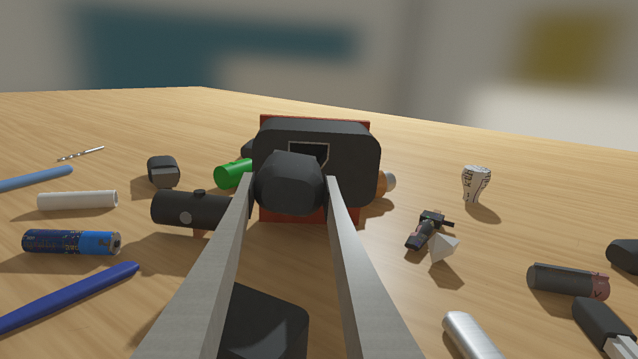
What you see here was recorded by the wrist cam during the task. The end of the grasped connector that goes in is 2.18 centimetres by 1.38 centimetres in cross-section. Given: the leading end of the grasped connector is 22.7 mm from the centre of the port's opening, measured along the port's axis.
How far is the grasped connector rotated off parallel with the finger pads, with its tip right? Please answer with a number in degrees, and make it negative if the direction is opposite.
2
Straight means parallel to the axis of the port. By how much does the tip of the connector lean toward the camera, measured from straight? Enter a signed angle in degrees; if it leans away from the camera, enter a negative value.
-5°
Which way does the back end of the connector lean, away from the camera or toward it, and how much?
Toward the camera, 5 degrees.
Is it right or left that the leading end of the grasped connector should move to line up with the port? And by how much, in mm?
8.6 mm right
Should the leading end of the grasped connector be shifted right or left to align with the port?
right
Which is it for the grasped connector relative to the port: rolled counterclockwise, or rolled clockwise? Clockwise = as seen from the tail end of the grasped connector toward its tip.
clockwise
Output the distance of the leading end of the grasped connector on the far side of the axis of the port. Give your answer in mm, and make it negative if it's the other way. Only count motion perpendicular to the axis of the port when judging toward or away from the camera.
-0.8
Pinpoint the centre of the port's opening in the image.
[308, 155]
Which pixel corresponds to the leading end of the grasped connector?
[293, 165]
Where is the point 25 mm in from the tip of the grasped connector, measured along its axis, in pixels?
[291, 176]
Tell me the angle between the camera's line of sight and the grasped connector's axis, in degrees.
12
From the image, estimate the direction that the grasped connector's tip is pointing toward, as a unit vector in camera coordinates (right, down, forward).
[-0.04, -0.26, 0.97]
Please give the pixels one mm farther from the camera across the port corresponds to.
1.6
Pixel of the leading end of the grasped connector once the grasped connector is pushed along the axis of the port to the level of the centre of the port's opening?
[293, 154]
